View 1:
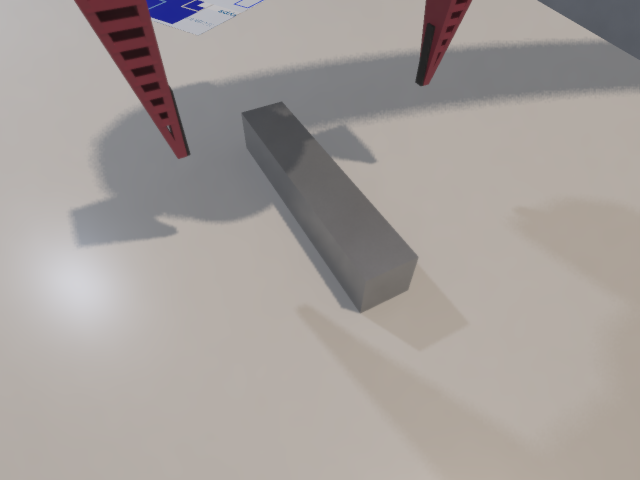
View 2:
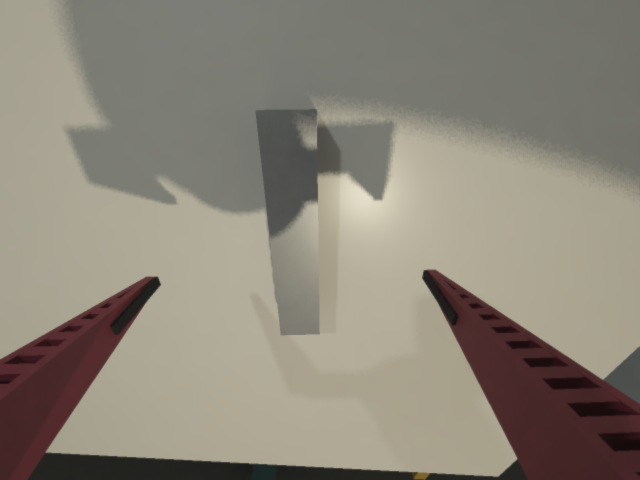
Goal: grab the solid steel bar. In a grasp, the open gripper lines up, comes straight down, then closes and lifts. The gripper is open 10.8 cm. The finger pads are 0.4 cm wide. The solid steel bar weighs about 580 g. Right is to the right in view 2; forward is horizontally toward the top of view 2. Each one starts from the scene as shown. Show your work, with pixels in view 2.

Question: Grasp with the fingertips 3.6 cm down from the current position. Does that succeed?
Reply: Open fingertips: [195, 239] and [397, 235]
Their height above the table: 1.7 cm
Way in: clear.
The fingers overlap it by 0.7 cm from their tips.
Width at the pads: 2.4 cm
Once gripped, the pads press on it head-on.
Weight: about 580 g
Center of mass: [296, 237], 0.3 cm horizontally from the middle of where it's gripped
The pads can hold that.
Answer: Yes

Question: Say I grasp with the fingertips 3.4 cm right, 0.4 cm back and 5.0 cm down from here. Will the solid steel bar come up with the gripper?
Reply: Open fingertips: [264, 233] and [445, 229]
Their height above the table: 0.3 cm
Way in: clear.
The fingers overlap it by 2.0 cm from their tips.
Width at the pads: 2.4 cm
Once gripped, the pads press on it head-on.
Weight: about 580 g
Center of mass: [296, 237], 0.2 cm horizontally from the middle of where it's gripped
The pads can hold that.
Answer: Yes.

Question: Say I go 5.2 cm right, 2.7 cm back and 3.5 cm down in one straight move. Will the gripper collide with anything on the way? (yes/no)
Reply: Path of the gripper's tip: [292, 277] to [388, 278]
Height above the table: 5.3 cm to 1.8 cm
After 5.8 cm, a finger hits the solid steel bar at [279, 283].
Answer: yes

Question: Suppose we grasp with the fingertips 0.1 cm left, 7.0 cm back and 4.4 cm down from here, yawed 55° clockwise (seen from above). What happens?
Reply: Open fingertips: [245, 270] and [342, 363]
Their height above the table: 0.9 cm
Way in: clear.
The fingers overlap it by 1.5 cm from their tips.
They only catch its edge, so the first finger pushes it aside.
Answer: A finger catches its edge, and pushes it aside.

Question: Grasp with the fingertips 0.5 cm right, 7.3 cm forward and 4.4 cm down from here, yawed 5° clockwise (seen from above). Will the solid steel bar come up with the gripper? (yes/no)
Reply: Open fingertips: [173, 69] and [423, 89]
Their height above the table: 0.9 cm
Way in: clear.
Between the pads: nothing. They close 0.9 cm to the side of it.
Answer: no

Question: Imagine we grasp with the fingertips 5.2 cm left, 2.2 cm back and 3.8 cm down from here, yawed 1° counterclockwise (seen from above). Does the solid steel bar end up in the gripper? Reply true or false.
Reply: Open fingertips: [114, 274] and [302, 266]
Their height above the table: 1.5 cm
Way in: a finger hits the solid steel bar at [303, 271].
Answer: false

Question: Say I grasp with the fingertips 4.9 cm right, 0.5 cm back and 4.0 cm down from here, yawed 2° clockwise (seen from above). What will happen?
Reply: Open fingertips: [288, 241] and [478, 241]
Their height above the table: 1.3 cm
Way in: a finger hits the solid steel bar at [285, 253].
Answer: A finger hits the solid steel bar on the way in.

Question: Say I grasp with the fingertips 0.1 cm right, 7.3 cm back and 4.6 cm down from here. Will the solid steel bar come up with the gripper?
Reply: Open fingertips: [226, 325] and [379, 321]
Their height above the table: 0.7 cm
Way in: clear.
Between the pads: nothing. They close 0.5 cm to the side of it.
Answer: No.
